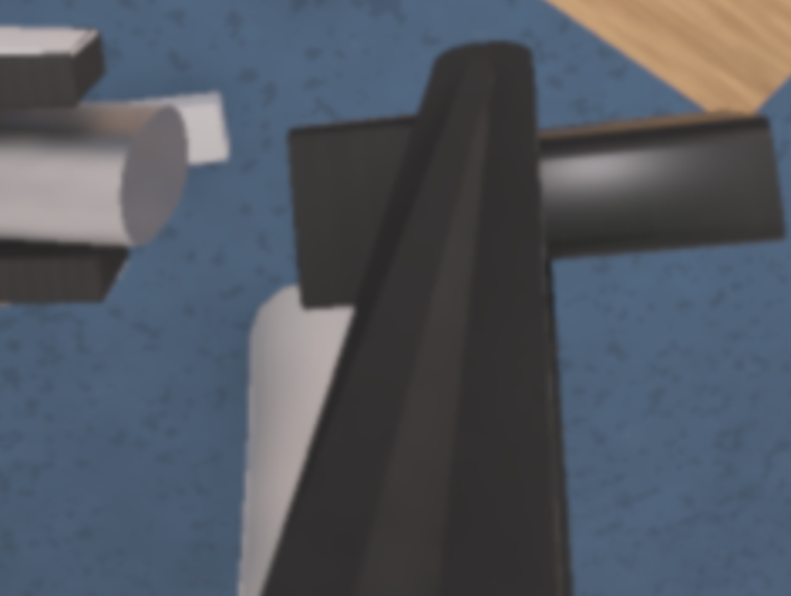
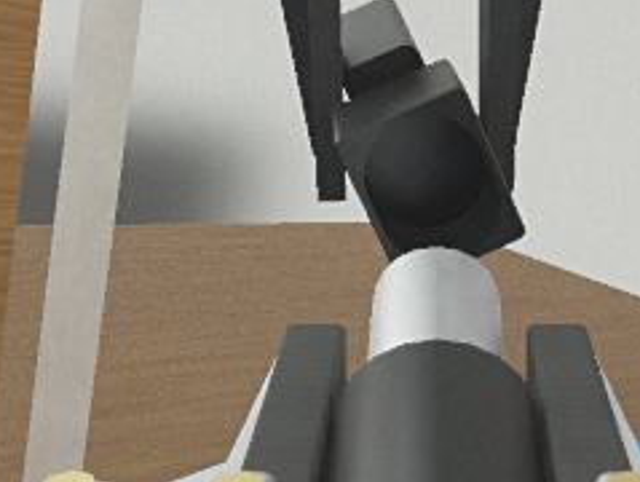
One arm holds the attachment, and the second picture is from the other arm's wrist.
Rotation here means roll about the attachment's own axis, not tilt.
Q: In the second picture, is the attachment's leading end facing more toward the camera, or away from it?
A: toward
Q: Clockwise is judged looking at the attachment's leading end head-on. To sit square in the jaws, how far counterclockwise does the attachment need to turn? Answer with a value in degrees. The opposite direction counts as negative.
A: -23
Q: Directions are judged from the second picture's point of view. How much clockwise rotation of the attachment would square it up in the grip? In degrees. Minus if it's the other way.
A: 23
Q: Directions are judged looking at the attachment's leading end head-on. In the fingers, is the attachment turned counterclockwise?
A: yes
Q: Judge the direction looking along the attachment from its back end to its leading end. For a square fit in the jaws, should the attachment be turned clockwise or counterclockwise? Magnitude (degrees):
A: counterclockwise, 23 degrees
